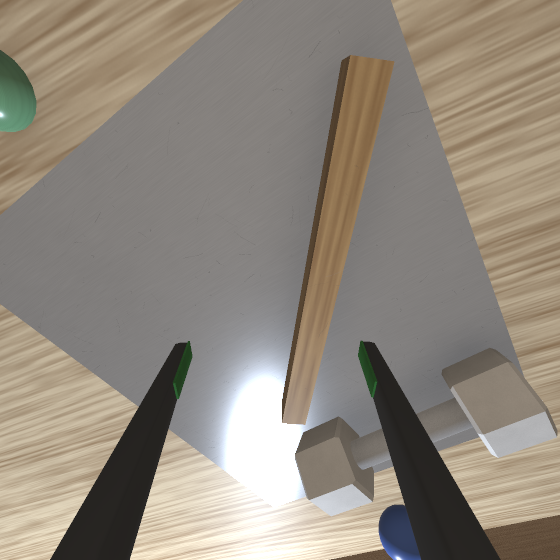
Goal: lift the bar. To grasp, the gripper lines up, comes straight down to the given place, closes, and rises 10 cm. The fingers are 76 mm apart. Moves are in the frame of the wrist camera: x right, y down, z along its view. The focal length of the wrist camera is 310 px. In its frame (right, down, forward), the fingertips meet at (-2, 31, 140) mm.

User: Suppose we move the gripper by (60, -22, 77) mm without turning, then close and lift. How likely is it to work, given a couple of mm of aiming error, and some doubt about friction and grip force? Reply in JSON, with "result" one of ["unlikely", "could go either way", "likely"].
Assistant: {"result": "unlikely"}
